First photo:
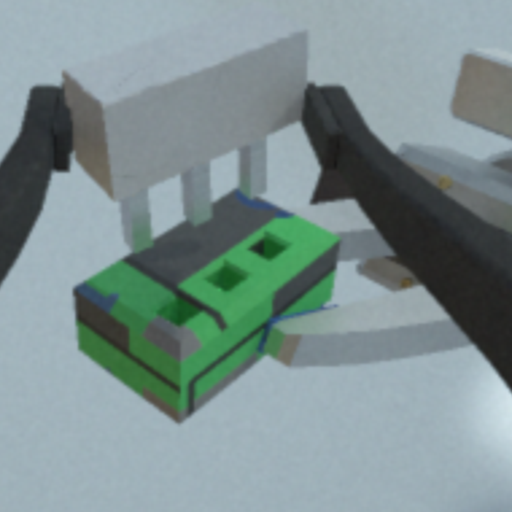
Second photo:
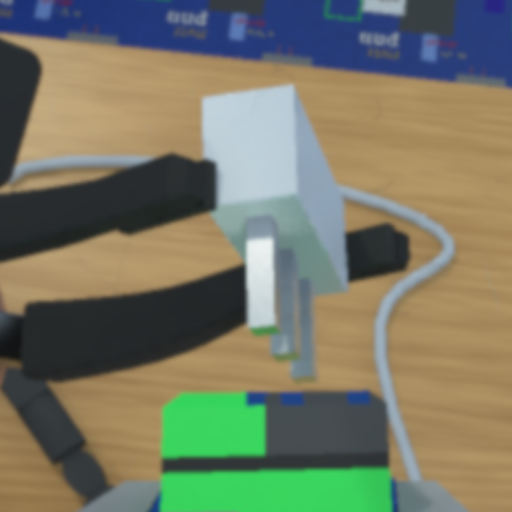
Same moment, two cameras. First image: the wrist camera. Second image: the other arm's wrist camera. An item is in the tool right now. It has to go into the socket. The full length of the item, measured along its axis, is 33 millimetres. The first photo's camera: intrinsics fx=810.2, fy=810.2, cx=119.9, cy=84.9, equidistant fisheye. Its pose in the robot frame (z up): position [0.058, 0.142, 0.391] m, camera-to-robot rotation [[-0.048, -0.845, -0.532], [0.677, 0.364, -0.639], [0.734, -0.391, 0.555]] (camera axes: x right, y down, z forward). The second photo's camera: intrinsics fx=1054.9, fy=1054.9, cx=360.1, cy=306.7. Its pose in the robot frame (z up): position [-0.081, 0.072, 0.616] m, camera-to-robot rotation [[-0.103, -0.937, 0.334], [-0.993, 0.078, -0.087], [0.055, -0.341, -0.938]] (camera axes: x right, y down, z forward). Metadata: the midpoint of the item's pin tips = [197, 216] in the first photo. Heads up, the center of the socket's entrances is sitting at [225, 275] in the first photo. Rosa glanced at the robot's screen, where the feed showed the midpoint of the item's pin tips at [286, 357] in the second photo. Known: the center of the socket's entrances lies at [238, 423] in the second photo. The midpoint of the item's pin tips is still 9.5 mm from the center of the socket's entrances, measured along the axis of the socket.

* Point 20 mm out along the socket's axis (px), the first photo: [229, 181]
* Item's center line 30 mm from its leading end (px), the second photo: [280, 172]
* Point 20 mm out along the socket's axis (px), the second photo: [238, 288]
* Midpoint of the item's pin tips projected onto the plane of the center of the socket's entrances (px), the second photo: [287, 422]
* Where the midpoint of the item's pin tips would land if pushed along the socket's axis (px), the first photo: [196, 259]
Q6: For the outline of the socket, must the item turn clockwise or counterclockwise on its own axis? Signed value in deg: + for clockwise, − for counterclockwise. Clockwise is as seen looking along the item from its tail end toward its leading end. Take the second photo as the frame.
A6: -13.7
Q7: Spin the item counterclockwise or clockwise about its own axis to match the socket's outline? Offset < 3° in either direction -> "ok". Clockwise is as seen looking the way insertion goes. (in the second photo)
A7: Counterclockwise
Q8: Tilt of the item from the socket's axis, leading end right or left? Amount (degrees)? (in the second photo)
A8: Right, 0.7°
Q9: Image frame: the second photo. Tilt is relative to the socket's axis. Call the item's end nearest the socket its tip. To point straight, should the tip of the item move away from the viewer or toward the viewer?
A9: away
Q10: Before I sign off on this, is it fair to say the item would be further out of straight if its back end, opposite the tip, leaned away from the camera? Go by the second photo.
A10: Yes
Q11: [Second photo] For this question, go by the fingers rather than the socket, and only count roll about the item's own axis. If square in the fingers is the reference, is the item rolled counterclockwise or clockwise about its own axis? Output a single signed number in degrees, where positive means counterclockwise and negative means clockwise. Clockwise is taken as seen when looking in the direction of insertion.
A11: 29.6
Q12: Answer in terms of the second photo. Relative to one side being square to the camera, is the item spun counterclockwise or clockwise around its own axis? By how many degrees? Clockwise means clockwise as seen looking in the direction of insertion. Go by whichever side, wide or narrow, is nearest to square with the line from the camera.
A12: Clockwise, 13.2°
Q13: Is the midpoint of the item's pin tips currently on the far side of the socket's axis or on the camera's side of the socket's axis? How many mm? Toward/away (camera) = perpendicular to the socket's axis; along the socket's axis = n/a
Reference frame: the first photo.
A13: Far side, 4.5 mm
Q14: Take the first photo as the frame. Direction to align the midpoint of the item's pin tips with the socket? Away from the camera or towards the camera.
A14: Towards
